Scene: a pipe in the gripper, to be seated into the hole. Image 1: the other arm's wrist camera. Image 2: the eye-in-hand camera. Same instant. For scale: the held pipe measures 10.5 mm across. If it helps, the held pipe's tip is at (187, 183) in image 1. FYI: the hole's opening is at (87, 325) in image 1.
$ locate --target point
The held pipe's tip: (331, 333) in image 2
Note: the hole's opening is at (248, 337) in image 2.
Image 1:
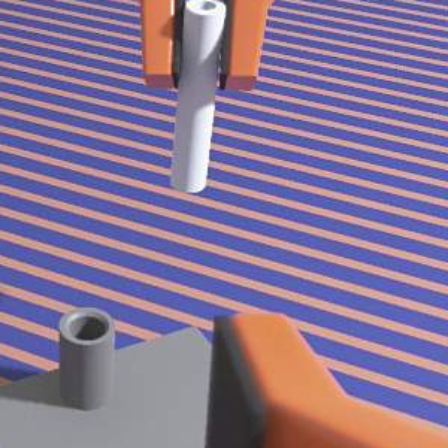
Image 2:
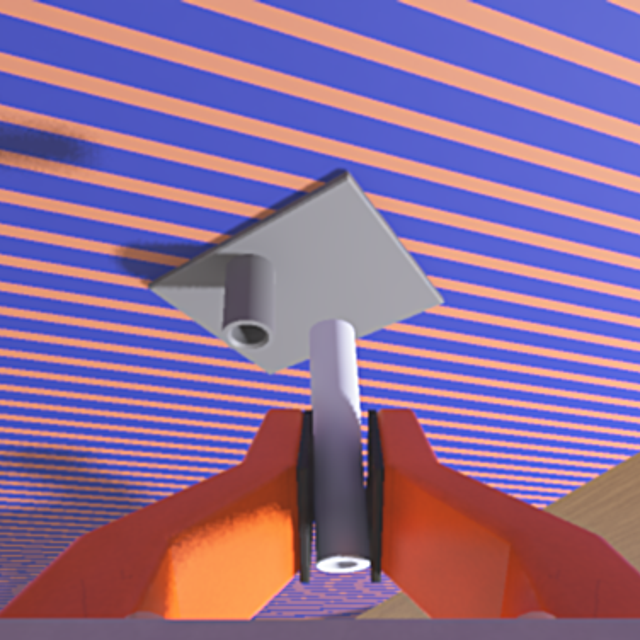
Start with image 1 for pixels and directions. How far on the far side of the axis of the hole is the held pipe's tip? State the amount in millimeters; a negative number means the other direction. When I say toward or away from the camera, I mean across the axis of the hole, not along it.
35.5
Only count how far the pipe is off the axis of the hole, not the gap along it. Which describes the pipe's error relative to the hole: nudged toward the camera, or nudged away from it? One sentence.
It's nudged away from the camera.
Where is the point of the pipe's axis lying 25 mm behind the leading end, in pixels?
(195, 107)
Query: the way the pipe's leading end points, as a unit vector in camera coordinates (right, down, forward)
[0.00, 0.75, 0.66]
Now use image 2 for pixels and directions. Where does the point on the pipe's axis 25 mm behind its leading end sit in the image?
(336, 427)
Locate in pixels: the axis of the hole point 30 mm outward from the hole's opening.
(245, 421)
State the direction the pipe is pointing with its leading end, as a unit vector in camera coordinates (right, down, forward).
[-0.05, -0.87, 0.50]
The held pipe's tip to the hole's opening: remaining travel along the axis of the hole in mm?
27.7 mm
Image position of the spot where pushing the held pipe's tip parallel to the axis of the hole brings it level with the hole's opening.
(326, 247)
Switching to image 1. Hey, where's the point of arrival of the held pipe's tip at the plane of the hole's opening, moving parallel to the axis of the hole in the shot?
(180, 256)
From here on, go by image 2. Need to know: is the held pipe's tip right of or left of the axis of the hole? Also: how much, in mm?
22.1 mm right
